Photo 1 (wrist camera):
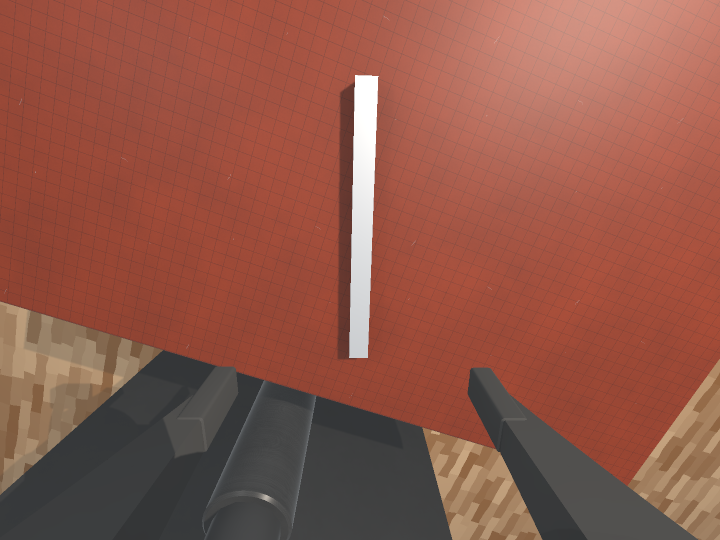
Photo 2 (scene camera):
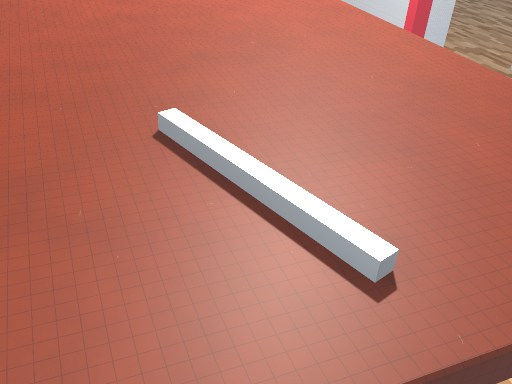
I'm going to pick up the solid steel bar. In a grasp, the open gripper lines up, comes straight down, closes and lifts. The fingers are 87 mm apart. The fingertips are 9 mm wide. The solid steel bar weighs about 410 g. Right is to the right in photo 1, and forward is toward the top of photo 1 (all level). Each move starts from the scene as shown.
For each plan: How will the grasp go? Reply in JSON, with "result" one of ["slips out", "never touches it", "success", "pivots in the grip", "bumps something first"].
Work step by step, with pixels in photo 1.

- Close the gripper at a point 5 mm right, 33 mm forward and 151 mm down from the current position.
Open fingertips: (306, 231) and (415, 232)
Their height above the table: 9 mm
Way in: clear.
The fingers overlap it by 6 mm from their tips.
Width at the pads: 15 mm
Once gripped, the pads press on it head-on.
Weight: about 410 g
Center of mass: (361, 231), 0 mm horizontally from the middle of where it's gripped
The pads can hold that.
Answer: {"result": "success"}

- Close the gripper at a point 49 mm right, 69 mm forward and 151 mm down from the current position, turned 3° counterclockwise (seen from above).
Open fingertips: (361, 187) and (474, 182)
Their height above the table: 9 mm
Way in: a finger hits the solid steel bar at (352, 180).
Answer: {"result": "bumps something first"}

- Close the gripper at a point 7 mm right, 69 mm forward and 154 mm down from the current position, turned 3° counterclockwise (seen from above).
Open fingertips: (307, 187) and (419, 182)
Their height above the table: 6 mm
Way in: clear.
The fingers overlap it by 8 mm from their tips.
Width at the pads: 16 mm
Once gripped, the pads press on it head-on.
Weight: about 410 g
Center of mass: (361, 231), 36 mm horizontally from the middle of where it's gripped
The pads can hold that.
Answer: {"result": "success"}

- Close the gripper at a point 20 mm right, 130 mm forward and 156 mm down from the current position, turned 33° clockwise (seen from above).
Open fingertips: (330, 60) and (428, 133)
Their height above the table: 4 mm
Way in: clear.
The fingers overlap it by 11 mm from their tips.
Width at the pads: 21 mm
Once gripped, the pads press on it about 15° from head-on.
Weight: about 410 g
Center of mass: (361, 231), 104 mm horizontally from the middle of where it's gripped
That's more twist than the pads can resist.
Answer: {"result": "pivots in the grip"}

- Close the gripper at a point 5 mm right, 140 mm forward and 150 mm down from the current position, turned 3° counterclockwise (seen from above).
Open fingertips: (299, 82) and (423, 77)
Their height above the table: 10 mm
Way in: clear.
The fingers overlap it by 5 mm from their tips.
Width at the pads: 15 mm
Once gripped, the pads press on it head-on.
Weight: about 410 g
Center of mass: (361, 231), 107 mm horizontally from the middle of where it's gripped
That's more twist than the pads can resist.
Answer: {"result": "pivots in the grip"}

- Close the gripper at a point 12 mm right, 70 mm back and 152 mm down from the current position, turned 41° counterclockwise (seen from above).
Open fingertips: (331, 375) and (407, 317)
Their height above the table: 8 mm
Way in: clear.
The fingers overlap it by 7 mm from their tips.
They meet a corner or a slope.
That's too steep for friction to hold.
Answer: {"result": "slips out"}

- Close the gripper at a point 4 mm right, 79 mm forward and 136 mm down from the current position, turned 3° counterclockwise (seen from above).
Open fingertips: (299, 173) and (421, 168)
Their height above the table: 24 mm
Way in: clear.
Between the pads: nothing. They close 9 mm short of it.
Answer: {"result": "never touches it"}

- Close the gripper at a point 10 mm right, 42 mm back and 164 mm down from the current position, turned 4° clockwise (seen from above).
Open fingertips: (317, 309) and (414, 316)
Their height above the table: -4 mm
Way in: a finger hits the table at (421, 324).
Answer: {"result": "bumps something first"}
